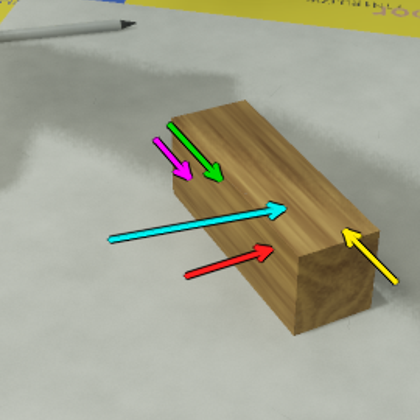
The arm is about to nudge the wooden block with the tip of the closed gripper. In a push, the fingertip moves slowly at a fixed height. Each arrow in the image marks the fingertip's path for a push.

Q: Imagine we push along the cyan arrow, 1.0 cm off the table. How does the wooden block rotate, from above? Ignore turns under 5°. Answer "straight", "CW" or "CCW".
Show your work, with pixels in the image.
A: The push goes from (110, 239) to (282, 208).
In the image, it goes mostly right.
The center of mass is at (267, 210). Projected to the push's height, it's at (267, 231).
The push's line passes above the center of mass.
Pushing right, above the center of mass, turns it clockwise.
Answer: CW
